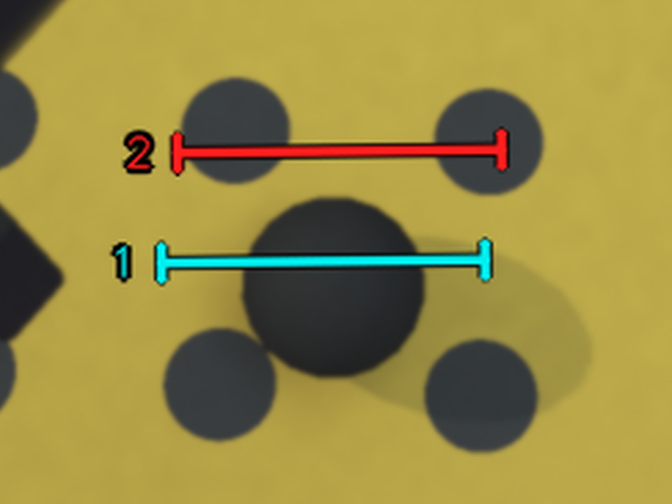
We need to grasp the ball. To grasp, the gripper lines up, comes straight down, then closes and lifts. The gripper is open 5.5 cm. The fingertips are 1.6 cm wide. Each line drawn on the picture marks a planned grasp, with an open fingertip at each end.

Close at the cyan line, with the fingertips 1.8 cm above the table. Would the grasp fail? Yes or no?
No
